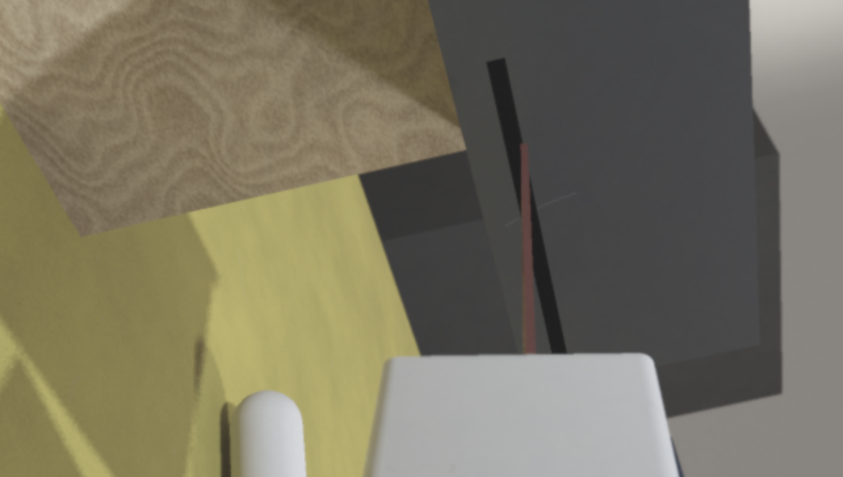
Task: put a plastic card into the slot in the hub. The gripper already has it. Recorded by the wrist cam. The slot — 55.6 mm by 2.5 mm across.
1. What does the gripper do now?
Tilt the plastic card's tail end 5° right and 9° away from the camera, pivoting on its tip. Roll it 10° counterclockwise, as seen from its tail end. Shift the plastic card 3 mm right and 9 mm towards the camera. Then guide it straight in.
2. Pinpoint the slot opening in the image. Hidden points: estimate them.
(532, 228)
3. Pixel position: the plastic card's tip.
(525, 315)
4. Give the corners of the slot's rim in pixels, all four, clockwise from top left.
(485, 61), (504, 57), (568, 358), (553, 361)
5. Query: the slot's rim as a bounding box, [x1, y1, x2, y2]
[485, 57, 568, 361]
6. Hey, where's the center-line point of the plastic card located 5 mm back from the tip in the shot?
(526, 335)
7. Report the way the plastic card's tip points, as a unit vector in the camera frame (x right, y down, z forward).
[0.00, -0.56, 0.83]
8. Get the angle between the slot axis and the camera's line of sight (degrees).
39°
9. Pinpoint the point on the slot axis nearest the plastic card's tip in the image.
(539, 263)
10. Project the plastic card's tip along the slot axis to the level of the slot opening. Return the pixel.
(518, 279)
